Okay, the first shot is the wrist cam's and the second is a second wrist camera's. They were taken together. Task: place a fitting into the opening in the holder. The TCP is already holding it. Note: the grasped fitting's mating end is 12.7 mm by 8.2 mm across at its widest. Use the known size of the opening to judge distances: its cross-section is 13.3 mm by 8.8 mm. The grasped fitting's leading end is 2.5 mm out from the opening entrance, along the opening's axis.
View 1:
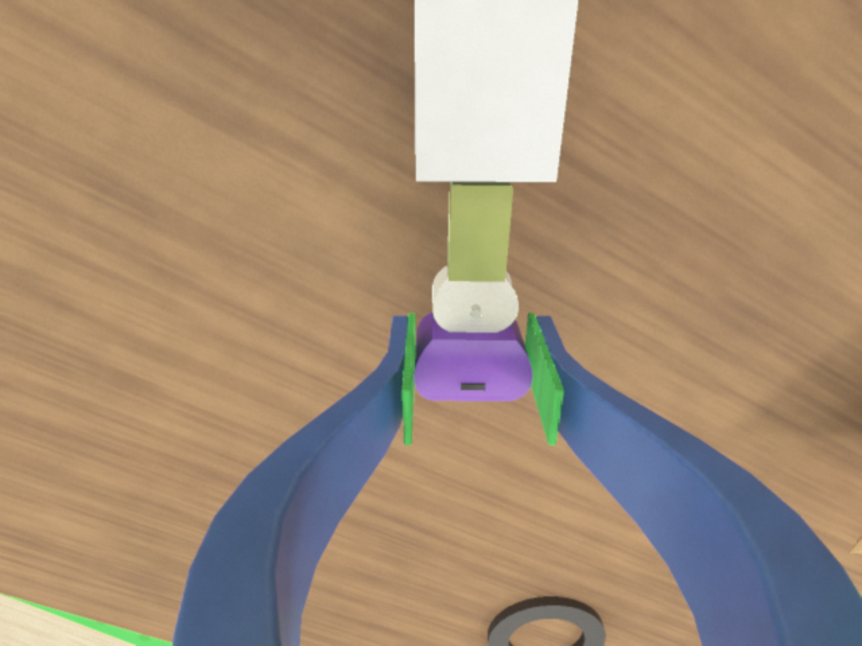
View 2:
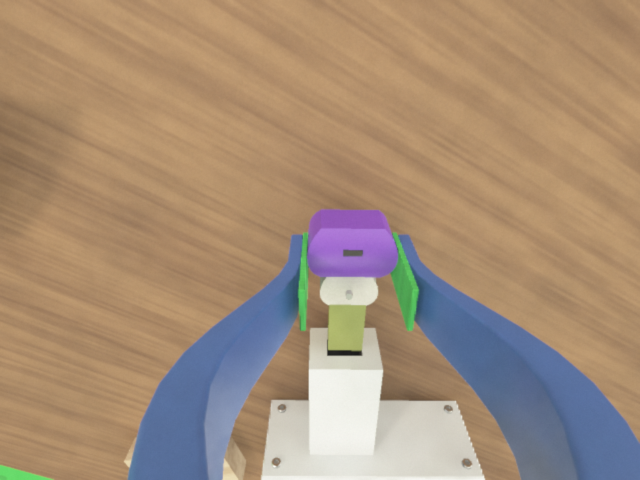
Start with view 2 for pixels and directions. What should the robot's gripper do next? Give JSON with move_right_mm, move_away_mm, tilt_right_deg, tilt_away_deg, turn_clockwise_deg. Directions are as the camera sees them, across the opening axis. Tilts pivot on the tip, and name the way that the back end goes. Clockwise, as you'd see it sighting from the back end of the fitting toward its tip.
{"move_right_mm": 0.0, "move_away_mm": 0.1, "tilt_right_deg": 0, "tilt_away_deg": 0, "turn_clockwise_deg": 0}
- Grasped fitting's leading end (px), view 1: [480, 181]
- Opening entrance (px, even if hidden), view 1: [481, 169]
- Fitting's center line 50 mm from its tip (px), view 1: [469, 378]
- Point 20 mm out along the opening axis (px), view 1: [476, 259]
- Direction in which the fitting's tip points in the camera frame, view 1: [0.01, -0.88, -0.47]
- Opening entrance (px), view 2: [344, 347]
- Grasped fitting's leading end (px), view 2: [344, 342]
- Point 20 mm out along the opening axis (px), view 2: [346, 305]
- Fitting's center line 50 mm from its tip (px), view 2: [351, 224]
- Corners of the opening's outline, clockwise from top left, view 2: [326, 339], [360, 339], [362, 356], [327, 355]
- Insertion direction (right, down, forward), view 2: [-0.01, 0.88, 0.47]
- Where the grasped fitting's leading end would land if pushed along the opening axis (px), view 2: [344, 347]
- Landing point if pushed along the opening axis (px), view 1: [481, 169]
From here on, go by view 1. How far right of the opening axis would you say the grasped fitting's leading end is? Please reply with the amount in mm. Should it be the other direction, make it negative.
0.0
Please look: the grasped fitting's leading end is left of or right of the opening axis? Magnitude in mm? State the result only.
0.0 mm
